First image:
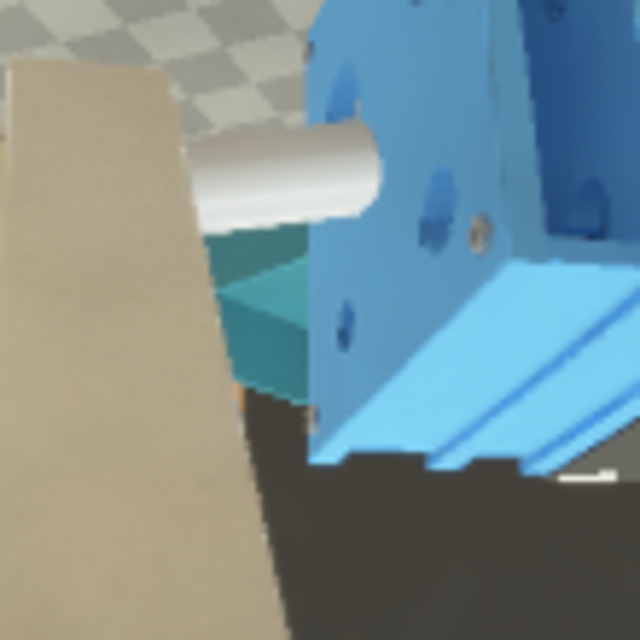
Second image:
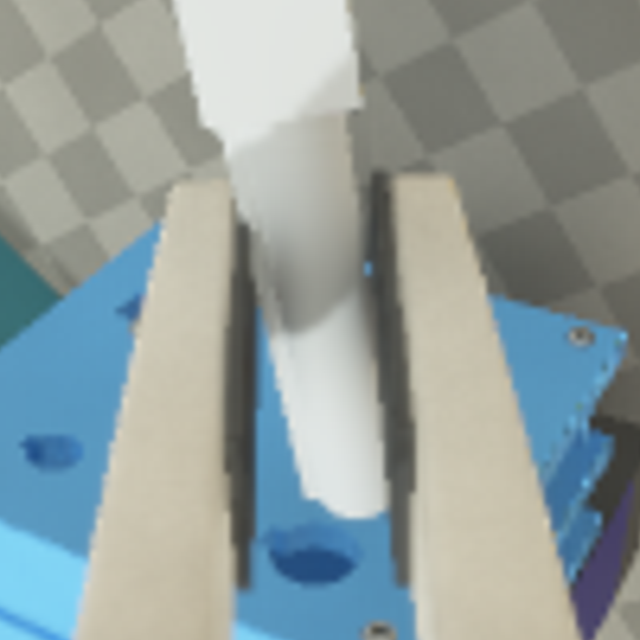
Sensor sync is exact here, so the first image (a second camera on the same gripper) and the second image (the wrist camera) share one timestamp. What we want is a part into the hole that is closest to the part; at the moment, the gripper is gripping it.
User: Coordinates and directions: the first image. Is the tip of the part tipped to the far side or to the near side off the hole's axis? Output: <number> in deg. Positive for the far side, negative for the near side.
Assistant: 5
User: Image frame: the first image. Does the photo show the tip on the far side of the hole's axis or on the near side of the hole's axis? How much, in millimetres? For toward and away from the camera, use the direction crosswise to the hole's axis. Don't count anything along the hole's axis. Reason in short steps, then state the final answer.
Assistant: The first image: tip at (366, 161), hole at (439, 209)
The second image: tip at (360, 486), hole at (315, 553)
Let g be the gap along the axis, d the offset away from the first image's camera, and s the offset downward in the first image
s ≈ -4.7 mm
In the first image it looks 9.1 mm out along the axis: 0.94 g + 0.33 d + 0.01 s = 9.1
In the second image it looks 5.4 mm across the axis (right is positive): -0.54 d - 0.84 s = 5.4
Solving: g = 10.7 mm, d = -2.7 mm
Answer: 2.7 mm to the near side
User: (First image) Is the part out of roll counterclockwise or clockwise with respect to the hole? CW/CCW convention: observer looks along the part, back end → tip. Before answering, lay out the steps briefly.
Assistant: Across its tip, its midline runs from (360, 201) to (371, 119)
Matched to the hole, that would run from (353, 183) to (379, 138)
So it's rolled about 29° counterclockwise
Answer: counterclockwise
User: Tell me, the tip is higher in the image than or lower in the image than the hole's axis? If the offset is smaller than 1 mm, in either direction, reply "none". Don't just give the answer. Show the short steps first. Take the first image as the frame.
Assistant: Tip at (366, 161), hole at (439, 209)
Gap along the axis ≈ 10.6 mm
Pushed straight in, it lands at (450, 170)
Its miss has a component of 40.1 px toward the top of the picture
Scale that way ≈ 8.5 px/mm
Offset = 40.1 / 8.5 = 4.7 mm
Answer: higher
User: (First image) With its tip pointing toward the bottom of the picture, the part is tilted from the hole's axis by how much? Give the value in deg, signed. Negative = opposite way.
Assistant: -12
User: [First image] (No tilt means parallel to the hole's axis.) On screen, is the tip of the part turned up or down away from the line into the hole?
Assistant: up
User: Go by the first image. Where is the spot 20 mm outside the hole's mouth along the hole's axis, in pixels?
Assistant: (278, 193)
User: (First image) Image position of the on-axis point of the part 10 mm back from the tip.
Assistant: (284, 171)
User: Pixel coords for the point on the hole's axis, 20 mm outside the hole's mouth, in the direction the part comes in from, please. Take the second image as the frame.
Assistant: (313, 426)
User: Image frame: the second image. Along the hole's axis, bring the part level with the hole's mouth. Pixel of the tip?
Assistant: (360, 551)
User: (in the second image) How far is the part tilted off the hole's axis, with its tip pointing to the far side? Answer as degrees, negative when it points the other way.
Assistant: 10
